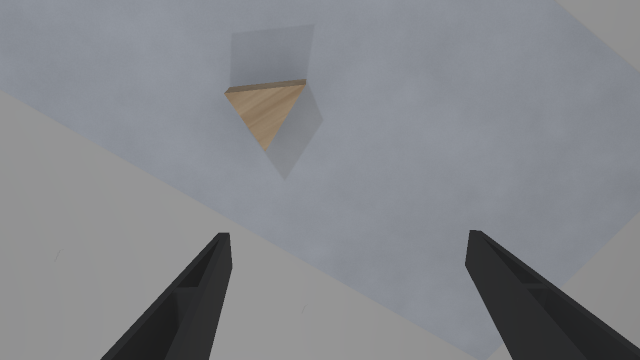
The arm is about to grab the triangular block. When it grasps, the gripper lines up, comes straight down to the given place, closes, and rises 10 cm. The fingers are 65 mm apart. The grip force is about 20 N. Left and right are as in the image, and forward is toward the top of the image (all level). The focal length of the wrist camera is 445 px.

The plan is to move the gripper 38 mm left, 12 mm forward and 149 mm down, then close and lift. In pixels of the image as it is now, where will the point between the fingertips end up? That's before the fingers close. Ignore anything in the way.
(262, 96)

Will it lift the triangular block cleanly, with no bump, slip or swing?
Yes

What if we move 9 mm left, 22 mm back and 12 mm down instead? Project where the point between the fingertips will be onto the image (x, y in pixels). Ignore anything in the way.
(316, 287)

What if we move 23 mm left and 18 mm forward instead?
(263, 188)

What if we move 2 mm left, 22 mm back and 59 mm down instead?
(333, 220)

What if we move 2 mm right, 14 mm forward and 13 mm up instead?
(362, 226)

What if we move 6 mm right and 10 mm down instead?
(365, 231)

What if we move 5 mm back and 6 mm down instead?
(347, 254)

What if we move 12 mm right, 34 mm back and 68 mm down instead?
(361, 237)
